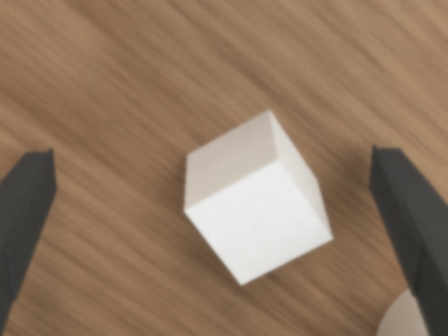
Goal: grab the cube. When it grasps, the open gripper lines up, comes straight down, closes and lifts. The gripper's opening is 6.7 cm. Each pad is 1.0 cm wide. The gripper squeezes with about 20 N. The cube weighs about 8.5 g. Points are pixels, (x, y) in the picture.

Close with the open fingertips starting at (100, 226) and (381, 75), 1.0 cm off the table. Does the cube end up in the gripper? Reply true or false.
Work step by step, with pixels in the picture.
Way in: clear.
The fingers overlap it by 1.1 cm from their tips.
Width at the pads: 2.0 cm
Once gripped, the pads press on it head-on.
Weight: about 8.5 g
Center of mass: (255, 194), 0.9 cm horizontally from the middle of where it's gripped
The pads can hold that.
Answer: true
